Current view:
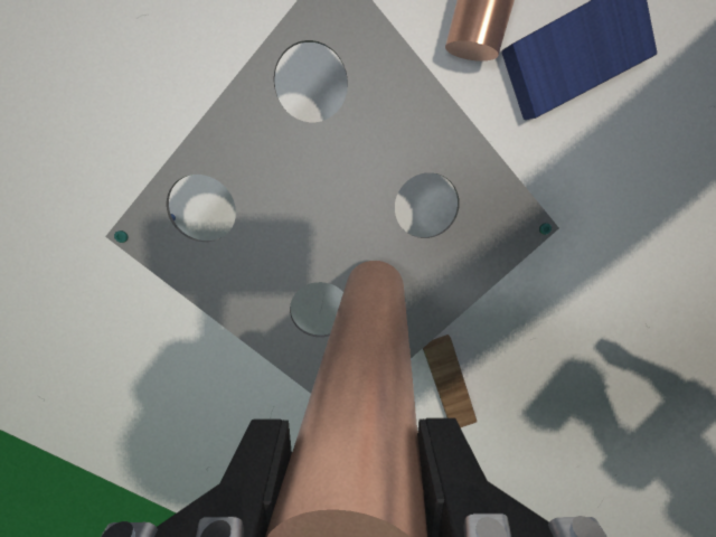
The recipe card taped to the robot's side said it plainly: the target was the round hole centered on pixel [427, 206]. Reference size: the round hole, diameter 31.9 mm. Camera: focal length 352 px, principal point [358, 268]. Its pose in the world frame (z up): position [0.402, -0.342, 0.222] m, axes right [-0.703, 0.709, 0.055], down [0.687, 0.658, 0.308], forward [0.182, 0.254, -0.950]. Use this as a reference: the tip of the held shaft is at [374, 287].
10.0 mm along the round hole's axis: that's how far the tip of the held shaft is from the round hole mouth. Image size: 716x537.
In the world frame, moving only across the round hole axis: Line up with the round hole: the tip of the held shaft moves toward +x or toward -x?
-x
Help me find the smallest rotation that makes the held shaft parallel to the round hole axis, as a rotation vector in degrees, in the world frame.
[-5, -7, 0]
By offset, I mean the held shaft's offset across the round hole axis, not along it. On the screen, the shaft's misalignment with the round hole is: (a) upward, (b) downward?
(b) downward
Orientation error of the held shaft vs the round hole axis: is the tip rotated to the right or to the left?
right
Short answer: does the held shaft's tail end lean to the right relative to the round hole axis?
no
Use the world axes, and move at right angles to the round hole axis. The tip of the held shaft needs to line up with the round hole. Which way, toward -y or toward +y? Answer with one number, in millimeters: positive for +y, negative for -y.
-8
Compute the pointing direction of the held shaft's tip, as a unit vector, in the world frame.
[-0.11, 0.08, -0.99]
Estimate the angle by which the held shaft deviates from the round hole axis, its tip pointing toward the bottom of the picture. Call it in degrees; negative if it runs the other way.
-1
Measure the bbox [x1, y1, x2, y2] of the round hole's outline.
[394, 172, 459, 238]
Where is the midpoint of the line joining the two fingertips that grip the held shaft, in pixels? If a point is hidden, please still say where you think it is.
[353, 442]
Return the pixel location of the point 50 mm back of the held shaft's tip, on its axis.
[369, 340]
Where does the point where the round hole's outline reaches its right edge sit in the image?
[459, 206]
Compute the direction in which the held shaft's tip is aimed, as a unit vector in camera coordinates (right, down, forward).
[0.09, -0.33, 0.94]
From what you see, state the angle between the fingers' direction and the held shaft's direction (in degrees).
7°
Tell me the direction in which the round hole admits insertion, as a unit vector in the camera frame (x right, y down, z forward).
[-0.05, -0.31, 0.95]
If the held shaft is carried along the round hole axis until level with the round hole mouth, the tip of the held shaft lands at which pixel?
[373, 280]
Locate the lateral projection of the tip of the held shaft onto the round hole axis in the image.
[432, 209]
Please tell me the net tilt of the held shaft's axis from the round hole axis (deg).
8°
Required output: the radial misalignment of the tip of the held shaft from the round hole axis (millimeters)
46 mm
